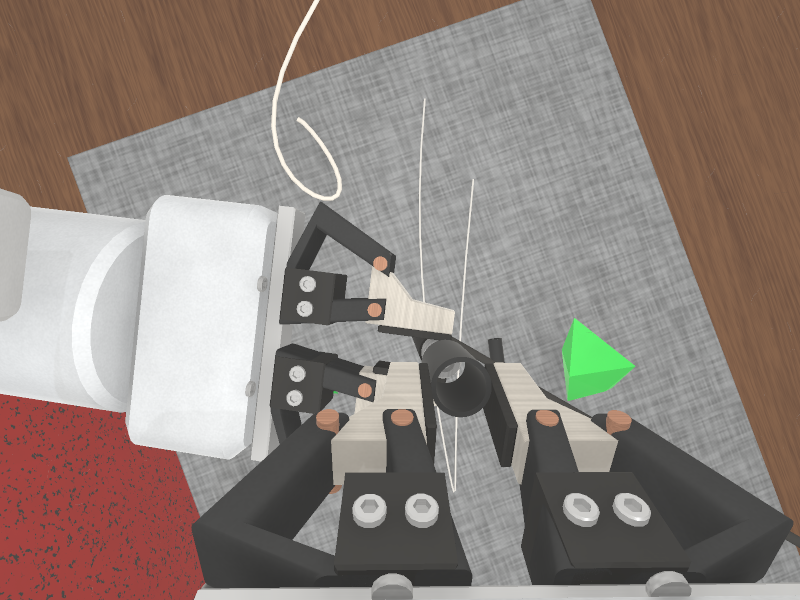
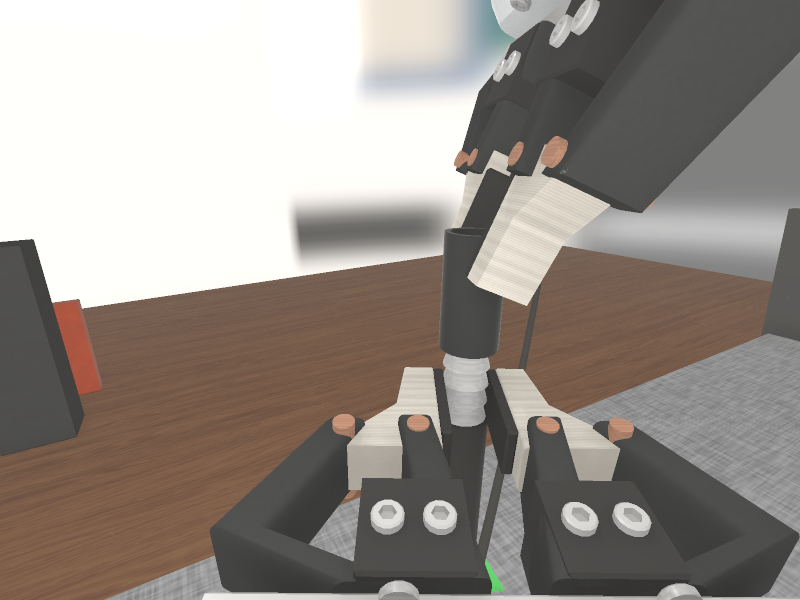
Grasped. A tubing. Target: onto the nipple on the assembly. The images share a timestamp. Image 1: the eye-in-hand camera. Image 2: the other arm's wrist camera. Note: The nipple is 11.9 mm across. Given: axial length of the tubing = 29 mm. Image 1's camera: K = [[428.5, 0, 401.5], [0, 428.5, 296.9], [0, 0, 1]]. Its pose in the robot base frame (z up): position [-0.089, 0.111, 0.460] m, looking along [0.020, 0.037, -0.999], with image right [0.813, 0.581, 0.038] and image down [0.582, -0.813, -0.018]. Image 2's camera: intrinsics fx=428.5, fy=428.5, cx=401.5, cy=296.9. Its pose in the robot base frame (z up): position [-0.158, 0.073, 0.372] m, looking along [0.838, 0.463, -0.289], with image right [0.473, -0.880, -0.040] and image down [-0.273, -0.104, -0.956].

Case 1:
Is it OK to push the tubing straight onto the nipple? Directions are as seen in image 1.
Yes. It's lined up and straight, so push it straight on.
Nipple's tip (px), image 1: (445, 362)
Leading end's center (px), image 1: (445, 363)
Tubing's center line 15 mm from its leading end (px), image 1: (452, 374)
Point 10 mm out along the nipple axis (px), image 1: (449, 369)
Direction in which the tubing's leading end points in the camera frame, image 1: [-0.03, -0.05, 1.00]
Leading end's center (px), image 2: (468, 347)
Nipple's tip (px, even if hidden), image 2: (467, 347)
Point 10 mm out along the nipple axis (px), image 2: (470, 309)
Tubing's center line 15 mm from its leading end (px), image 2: (472, 289)
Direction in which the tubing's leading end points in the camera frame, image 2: [-0.02, 0.96, 0.29]
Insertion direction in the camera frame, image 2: [-0.02, 0.96, 0.29]
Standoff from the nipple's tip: 0 mm
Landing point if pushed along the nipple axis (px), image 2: (468, 347)
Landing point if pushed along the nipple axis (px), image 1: (445, 363)
